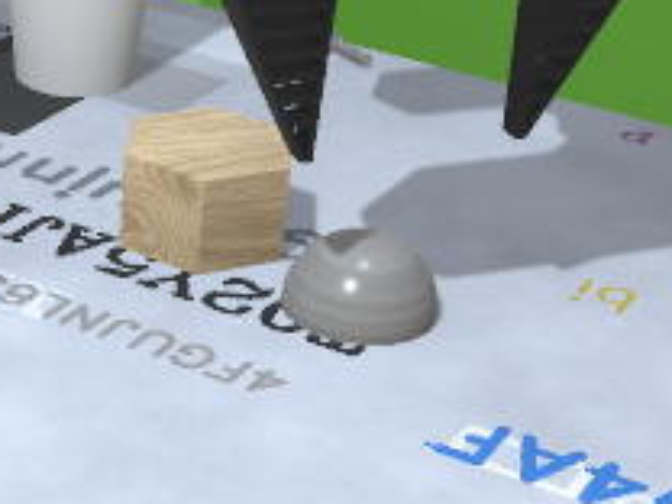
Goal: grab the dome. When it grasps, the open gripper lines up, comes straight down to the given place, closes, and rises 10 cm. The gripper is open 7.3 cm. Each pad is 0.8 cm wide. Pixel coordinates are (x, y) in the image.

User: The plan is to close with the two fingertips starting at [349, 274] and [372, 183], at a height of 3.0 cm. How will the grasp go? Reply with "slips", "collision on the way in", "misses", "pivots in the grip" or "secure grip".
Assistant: misses
